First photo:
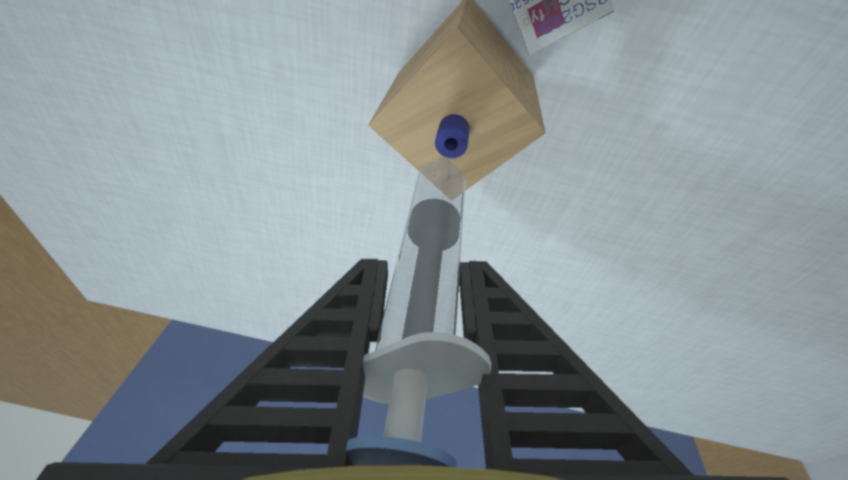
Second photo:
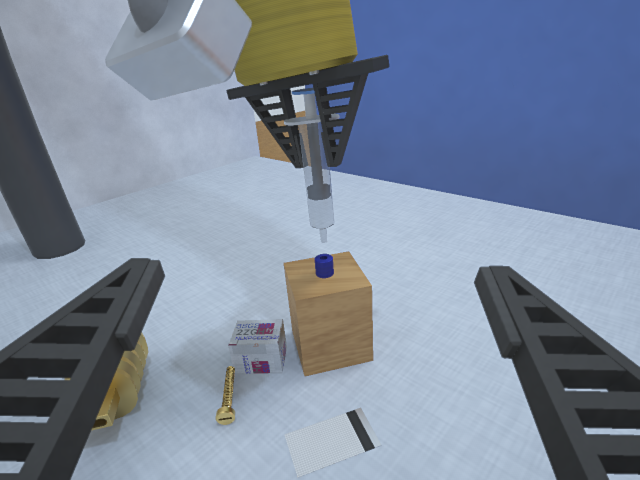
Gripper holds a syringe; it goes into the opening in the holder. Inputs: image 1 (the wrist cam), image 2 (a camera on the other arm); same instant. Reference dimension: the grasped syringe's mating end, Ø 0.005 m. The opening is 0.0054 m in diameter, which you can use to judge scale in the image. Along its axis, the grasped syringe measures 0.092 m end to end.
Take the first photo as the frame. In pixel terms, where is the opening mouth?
(451, 144)
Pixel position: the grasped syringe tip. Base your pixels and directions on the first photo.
(444, 161)
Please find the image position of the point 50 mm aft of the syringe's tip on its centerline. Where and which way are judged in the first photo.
(427, 269)
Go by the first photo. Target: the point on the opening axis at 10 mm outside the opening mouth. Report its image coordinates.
(448, 158)
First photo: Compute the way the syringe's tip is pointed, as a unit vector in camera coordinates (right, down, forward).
[0.12, -0.68, 0.72]
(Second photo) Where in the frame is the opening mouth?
(323, 257)
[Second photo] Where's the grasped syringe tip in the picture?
(324, 241)
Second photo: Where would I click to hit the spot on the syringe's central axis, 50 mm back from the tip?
(316, 165)
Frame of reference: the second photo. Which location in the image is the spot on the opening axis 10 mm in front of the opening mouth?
(322, 244)
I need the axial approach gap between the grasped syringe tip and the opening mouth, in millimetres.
12 mm
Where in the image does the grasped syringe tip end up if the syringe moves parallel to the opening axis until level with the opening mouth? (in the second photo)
(325, 258)
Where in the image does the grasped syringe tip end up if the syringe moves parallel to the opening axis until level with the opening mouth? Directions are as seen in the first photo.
(447, 144)
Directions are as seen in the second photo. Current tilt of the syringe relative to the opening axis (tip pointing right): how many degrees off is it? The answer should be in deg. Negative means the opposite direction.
1.3
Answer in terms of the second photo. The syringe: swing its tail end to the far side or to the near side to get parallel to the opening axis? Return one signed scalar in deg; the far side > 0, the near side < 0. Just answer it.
-0.9
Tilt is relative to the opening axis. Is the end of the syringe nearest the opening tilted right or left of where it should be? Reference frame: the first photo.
left
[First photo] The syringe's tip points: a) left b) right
a
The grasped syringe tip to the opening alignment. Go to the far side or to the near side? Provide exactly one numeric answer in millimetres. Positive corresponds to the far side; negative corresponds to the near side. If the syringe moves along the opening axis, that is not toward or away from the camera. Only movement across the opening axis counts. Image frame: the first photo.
0
